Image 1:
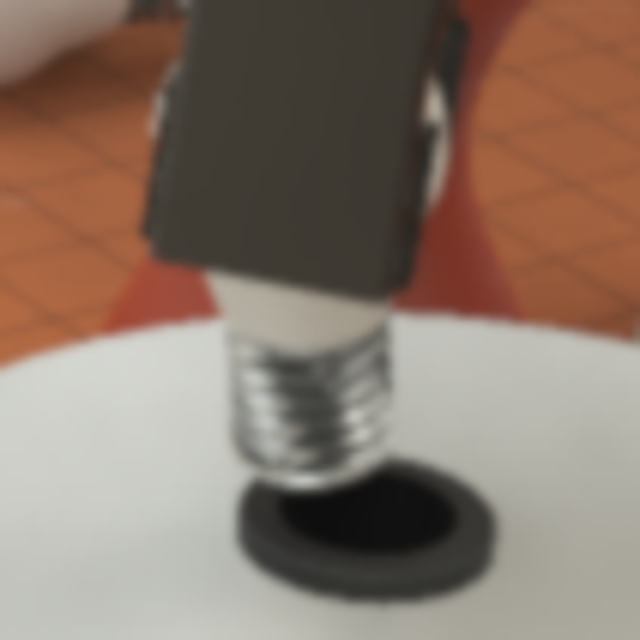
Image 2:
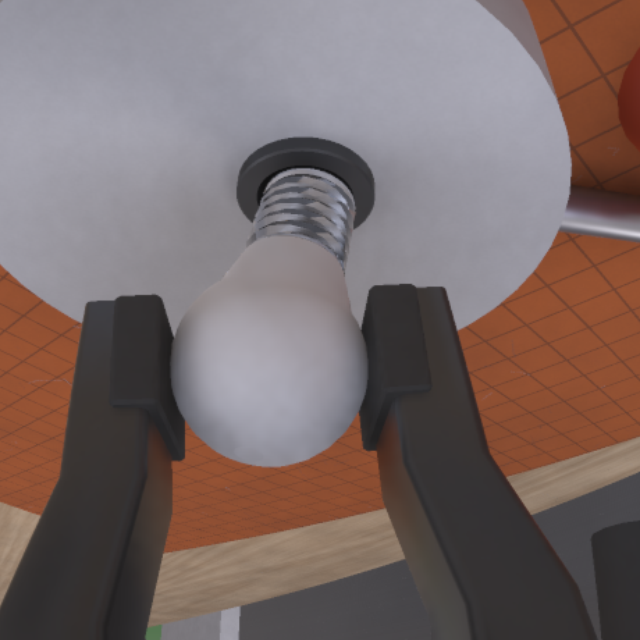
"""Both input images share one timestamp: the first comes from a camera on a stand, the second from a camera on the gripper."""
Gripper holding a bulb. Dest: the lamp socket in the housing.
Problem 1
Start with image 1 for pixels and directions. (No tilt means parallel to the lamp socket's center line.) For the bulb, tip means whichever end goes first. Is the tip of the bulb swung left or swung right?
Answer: It's swung right.
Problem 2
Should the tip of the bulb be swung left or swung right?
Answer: It should be swung left.
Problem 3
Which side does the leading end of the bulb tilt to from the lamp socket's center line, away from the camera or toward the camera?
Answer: Away
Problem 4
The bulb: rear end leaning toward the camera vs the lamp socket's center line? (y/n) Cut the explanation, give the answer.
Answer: Yes
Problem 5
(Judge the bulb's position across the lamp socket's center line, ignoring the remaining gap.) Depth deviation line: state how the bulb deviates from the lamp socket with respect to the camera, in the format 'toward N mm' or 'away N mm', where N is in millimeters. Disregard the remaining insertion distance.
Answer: away 1.4 mm
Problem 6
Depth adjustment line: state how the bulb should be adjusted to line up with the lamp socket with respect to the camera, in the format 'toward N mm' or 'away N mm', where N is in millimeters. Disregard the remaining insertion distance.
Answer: toward 1.4 mm
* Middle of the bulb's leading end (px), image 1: [310, 443]
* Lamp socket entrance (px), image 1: [367, 511]
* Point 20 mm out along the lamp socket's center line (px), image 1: [383, 332]
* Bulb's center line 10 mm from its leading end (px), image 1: [307, 360]
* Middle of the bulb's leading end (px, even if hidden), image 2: [309, 202]
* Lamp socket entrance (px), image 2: [305, 199]
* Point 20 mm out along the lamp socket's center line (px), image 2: [300, 286]
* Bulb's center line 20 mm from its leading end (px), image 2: [288, 287]
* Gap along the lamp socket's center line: 6.3 mm
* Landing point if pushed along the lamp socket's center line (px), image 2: [311, 176]
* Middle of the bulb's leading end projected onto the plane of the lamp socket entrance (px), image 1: [306, 499]
